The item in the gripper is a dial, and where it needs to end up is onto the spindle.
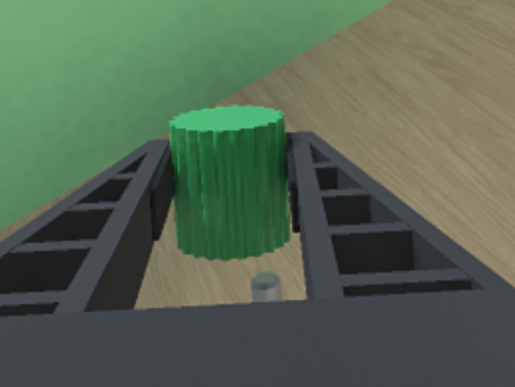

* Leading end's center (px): (233, 239)
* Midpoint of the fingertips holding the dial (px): (231, 156)
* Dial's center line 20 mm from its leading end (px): (227, 137)
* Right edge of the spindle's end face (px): (275, 276)
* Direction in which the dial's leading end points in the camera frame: [0.05, 1.00, 0.07]
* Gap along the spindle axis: 11 mm
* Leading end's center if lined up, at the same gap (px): (258, 226)
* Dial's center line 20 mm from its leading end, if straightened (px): (221, 144)
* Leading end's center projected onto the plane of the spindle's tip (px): (240, 291)
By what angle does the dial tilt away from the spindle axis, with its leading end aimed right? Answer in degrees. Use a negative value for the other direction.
-3.7
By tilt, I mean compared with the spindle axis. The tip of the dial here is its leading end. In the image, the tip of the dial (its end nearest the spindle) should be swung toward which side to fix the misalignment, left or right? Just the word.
right
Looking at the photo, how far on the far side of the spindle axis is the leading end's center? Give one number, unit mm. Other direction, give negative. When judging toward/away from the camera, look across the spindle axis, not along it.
-4
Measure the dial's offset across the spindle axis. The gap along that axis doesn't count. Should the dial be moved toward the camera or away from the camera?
away from the camera
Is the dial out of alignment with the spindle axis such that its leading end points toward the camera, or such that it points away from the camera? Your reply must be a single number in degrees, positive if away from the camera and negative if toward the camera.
-9.4
